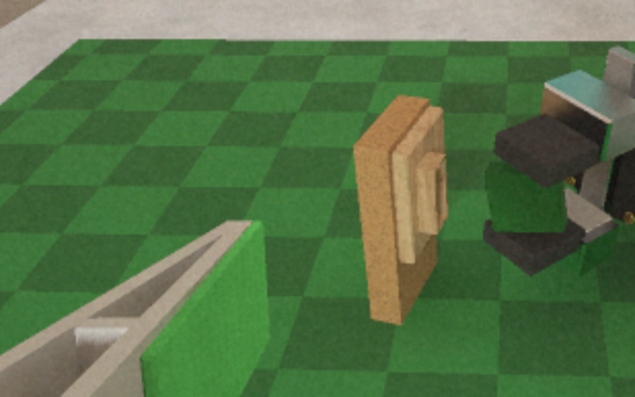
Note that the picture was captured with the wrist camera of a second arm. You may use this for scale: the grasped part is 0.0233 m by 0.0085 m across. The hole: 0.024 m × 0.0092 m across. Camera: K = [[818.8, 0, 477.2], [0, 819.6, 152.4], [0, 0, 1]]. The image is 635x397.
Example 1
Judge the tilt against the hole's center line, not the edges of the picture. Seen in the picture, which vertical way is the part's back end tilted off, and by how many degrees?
Up, 9°

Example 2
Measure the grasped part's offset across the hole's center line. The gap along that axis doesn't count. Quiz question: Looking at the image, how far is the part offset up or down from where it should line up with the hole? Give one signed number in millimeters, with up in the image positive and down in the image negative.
+2.1 mm

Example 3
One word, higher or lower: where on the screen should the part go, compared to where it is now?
lower
